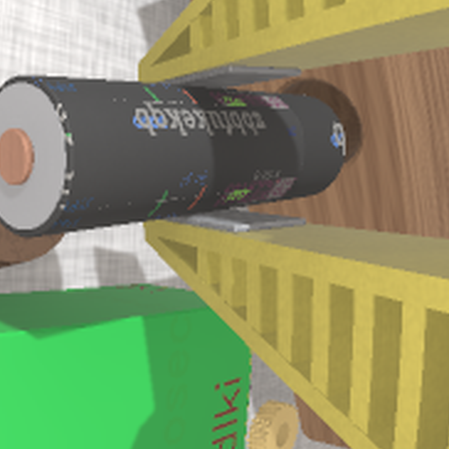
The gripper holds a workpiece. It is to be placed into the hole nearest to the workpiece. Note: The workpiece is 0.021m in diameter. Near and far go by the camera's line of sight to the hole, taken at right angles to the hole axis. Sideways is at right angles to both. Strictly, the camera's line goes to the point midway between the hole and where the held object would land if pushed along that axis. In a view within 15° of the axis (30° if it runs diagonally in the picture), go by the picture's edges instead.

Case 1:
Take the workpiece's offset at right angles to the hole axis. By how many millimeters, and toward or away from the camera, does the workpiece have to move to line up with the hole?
6 mm away from the camera.

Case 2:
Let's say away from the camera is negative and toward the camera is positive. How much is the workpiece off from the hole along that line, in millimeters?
+6 mm

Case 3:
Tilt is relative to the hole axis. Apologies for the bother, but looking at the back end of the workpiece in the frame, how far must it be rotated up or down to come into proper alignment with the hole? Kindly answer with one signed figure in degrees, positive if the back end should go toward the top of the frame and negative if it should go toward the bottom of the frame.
-19°

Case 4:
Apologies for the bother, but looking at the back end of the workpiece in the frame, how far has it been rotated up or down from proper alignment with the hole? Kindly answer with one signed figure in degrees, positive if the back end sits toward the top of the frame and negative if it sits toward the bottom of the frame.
+19°

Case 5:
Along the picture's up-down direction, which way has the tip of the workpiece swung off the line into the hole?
Downward
